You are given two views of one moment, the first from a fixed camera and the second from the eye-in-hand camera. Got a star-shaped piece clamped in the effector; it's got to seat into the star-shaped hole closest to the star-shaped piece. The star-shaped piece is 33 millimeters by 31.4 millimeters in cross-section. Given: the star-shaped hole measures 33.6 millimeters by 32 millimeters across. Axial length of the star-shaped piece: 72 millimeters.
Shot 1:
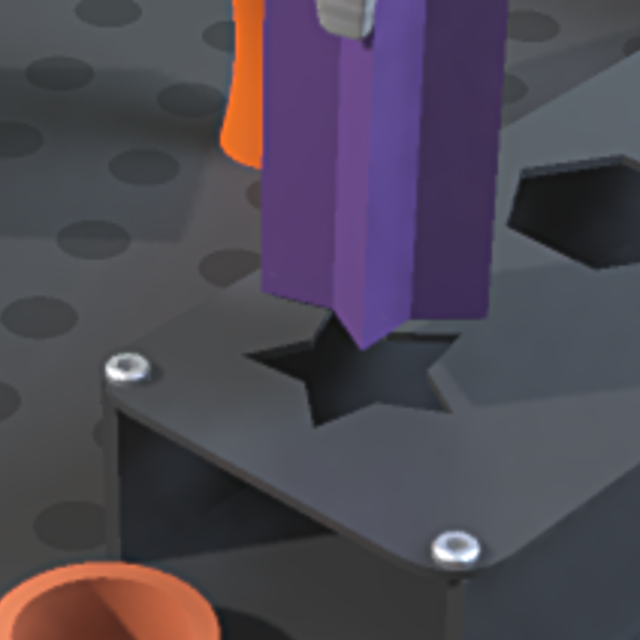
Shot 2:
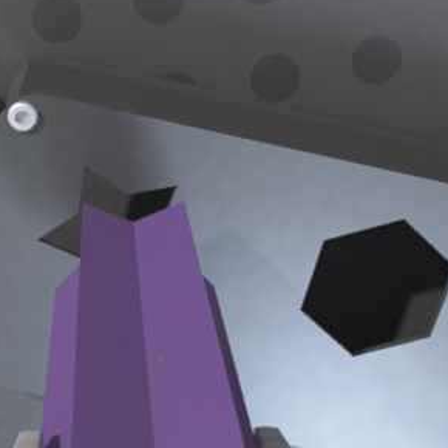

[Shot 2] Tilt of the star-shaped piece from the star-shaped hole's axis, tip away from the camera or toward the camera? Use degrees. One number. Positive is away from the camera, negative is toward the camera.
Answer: 0
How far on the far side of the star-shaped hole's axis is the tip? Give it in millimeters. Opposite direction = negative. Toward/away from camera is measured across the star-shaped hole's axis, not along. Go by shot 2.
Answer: 0.9
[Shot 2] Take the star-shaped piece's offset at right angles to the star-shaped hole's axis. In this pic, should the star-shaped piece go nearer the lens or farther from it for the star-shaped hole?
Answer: Nearer
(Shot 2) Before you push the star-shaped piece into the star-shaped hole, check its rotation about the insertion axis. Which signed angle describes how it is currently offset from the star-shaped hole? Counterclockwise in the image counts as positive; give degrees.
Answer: +14°
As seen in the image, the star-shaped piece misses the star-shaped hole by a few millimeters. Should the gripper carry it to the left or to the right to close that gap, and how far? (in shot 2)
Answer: To the left, 3.4 mm
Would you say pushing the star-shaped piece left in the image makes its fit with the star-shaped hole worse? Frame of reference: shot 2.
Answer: No
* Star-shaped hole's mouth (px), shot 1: (361, 365)
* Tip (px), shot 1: (379, 290)
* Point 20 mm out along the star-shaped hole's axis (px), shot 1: (365, 249)
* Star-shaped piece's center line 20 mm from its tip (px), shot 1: (383, 172)
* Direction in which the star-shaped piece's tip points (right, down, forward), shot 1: [-0.10, 0.75, 0.65]
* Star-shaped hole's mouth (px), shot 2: (116, 233)
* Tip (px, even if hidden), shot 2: (134, 262)
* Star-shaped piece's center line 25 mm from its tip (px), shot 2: (140, 331)
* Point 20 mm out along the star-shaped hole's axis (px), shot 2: (118, 280)
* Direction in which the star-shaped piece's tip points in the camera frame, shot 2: [0.01, -0.27, 0.96]
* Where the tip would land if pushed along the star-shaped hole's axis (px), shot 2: (131, 236)
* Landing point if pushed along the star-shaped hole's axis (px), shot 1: (376, 355)
